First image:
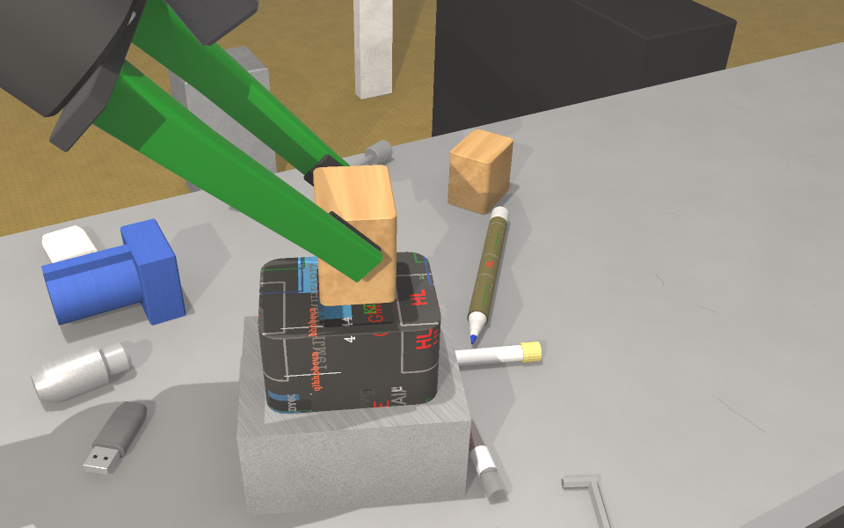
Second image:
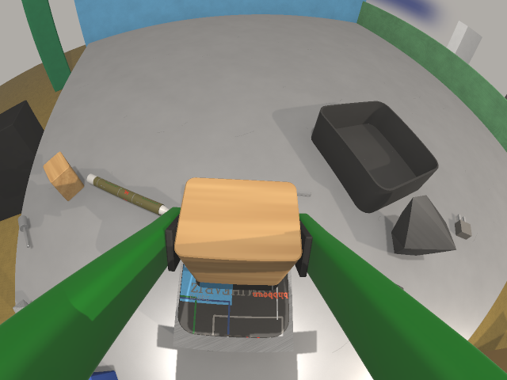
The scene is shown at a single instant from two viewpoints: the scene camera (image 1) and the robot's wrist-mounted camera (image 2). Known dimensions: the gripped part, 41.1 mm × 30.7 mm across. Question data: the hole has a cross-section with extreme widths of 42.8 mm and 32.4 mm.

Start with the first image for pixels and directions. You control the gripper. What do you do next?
It's lined up and straight, so guide it straight in.
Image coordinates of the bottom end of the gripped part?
(355, 274)
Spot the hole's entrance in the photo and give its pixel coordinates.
(355, 293)
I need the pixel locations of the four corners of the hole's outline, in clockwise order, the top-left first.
(316, 265), (389, 262), (398, 323), (319, 328)
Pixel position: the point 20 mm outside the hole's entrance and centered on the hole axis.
(355, 255)
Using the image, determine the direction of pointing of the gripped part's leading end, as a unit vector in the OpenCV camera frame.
[-0.03, 0.81, 0.58]
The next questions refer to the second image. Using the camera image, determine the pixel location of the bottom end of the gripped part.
(238, 254)
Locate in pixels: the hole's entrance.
(237, 259)
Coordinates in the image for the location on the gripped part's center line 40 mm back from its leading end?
(239, 216)
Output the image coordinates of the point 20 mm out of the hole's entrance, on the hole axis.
(238, 247)
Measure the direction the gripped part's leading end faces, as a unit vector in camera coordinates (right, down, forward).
[-0.07, 0.56, 0.83]
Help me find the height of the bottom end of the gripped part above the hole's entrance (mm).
9.9 mm
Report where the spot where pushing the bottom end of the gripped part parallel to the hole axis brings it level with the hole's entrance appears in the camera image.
(238, 259)
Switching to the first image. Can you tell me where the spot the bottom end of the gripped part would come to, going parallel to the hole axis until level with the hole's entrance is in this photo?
(355, 293)
